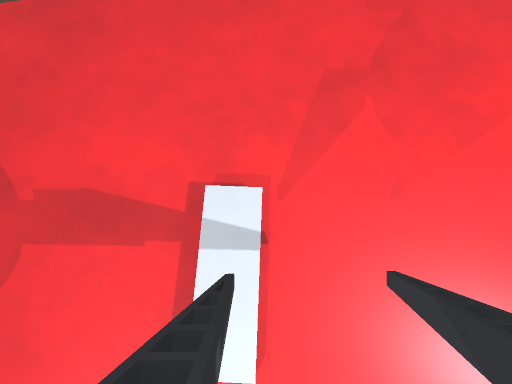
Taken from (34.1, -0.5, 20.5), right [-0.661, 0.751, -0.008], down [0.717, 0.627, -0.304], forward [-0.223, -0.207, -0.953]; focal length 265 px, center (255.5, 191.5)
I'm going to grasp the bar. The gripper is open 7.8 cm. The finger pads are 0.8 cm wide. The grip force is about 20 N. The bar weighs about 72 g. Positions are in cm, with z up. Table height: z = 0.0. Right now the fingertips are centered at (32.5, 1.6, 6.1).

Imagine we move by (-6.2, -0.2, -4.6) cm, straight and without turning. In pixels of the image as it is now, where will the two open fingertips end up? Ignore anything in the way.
(294, 211) and (400, 209)

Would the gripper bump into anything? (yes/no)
no
